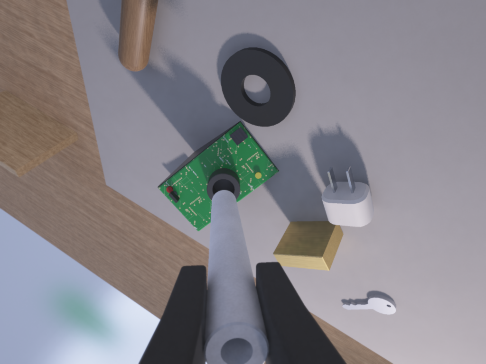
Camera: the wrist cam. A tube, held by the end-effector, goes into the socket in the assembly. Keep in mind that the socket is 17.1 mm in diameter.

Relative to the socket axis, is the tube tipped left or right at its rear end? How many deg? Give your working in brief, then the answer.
Tip at (224, 201)
50 mm back along its center line: (226, 228)
If it were straight, that would be at (221, 236)
The difference has a component of 4.4 px right
At about 1.94 px/mm, that's 4.4 / 1.94 = 2.3 mm
Its rear end leans asin(2.3 / 50) = 3° that way, so its tip points left
Final answer: Right, 3°
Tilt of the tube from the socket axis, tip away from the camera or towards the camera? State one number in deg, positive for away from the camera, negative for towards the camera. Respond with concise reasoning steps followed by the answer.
If it were straight, the tube would be seen about 21° from end-on
It's seen about 16° from end-on
Its rear end leans 21 - 16 = 5° towards the camera, so its tip points away from the camera
Final answer: 5
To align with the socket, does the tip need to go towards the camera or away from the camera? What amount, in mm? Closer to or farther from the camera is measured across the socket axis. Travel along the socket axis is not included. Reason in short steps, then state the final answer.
Tip at (224, 201), socket at (223, 189)
Gap along the axis ≈ 30.2 mm
Pushed straight in, it lands at (225, 187)
Its miss has a component of 2.0 px towards the camera
Scale that way ≈ 1.24 px/mm
Offset = 2.0 / 1.24 = 1.6 mm
Final answer: Away, 1.6 mm
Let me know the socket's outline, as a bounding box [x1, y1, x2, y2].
[212, 179, 234, 200]
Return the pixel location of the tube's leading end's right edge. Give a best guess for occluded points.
(236, 202)
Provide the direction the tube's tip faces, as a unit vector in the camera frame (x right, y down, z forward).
[-0.08, -0.21, 0.97]
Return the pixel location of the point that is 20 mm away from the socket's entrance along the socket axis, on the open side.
(222, 198)
